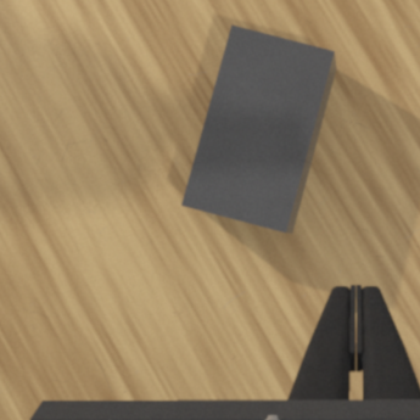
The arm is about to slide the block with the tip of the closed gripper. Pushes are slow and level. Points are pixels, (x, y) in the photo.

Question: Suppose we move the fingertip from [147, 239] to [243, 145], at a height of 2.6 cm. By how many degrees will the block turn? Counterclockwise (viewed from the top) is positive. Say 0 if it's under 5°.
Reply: 0
